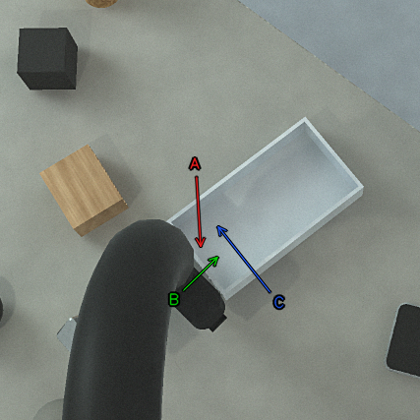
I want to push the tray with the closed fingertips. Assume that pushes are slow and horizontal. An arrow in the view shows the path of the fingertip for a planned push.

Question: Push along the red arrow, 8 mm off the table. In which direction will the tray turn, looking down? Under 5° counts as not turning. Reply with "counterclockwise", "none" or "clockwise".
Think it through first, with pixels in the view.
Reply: The push goes from [196, 177] to [200, 246].
In the view, it goes mostly down.
The center of mass is at [266, 209].
The push's line passes left of the center of mass.
Pushing down, left of the center of mass, turns it counterclockwise.
Answer: counterclockwise
